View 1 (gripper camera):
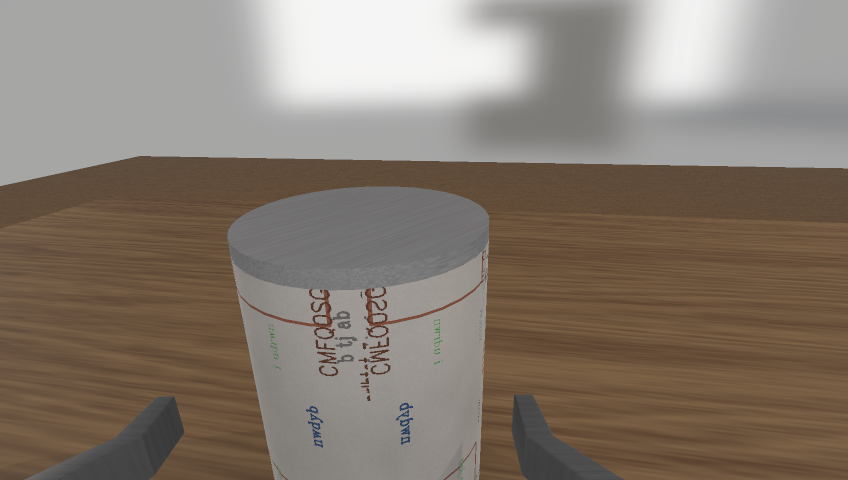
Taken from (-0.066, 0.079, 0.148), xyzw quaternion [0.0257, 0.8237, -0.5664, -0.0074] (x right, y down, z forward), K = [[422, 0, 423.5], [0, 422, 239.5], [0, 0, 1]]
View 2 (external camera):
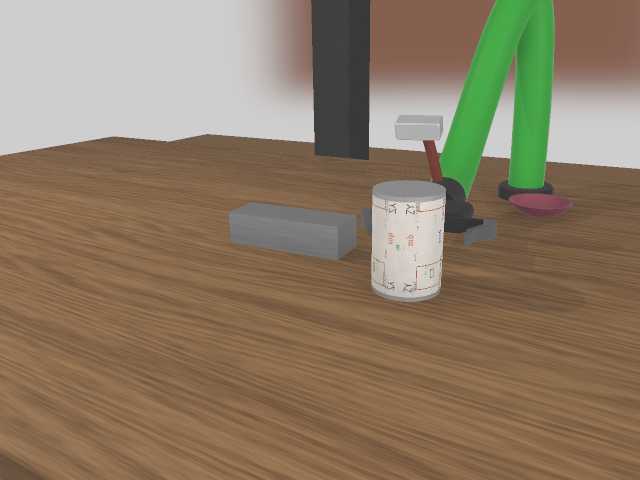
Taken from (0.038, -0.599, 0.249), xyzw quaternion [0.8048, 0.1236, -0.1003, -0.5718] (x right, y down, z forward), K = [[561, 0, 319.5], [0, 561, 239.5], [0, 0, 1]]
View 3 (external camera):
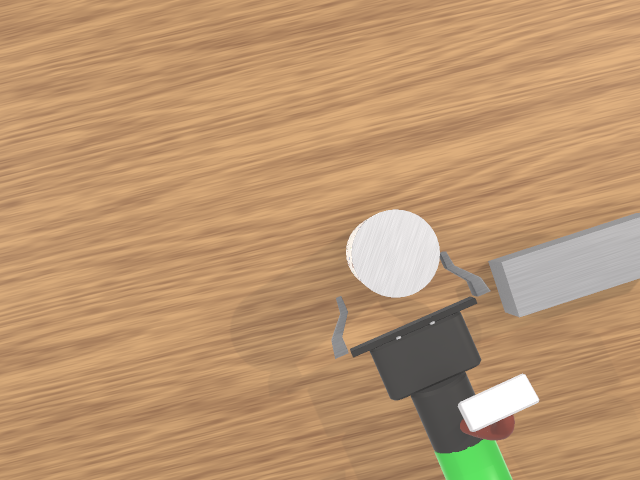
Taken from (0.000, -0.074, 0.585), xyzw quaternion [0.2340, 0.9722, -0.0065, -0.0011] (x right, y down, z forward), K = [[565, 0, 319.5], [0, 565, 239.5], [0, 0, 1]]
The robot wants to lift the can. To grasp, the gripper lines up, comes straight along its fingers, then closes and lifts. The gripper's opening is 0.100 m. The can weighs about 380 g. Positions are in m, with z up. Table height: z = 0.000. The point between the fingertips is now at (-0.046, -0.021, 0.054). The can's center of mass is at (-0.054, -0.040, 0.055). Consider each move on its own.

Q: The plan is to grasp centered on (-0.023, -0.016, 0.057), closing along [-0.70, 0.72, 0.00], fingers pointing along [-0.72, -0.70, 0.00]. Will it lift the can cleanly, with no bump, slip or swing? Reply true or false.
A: false

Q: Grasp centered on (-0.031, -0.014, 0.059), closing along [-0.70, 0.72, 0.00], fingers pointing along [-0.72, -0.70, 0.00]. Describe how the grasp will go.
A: A finger catches its edge, and pushes it aside.
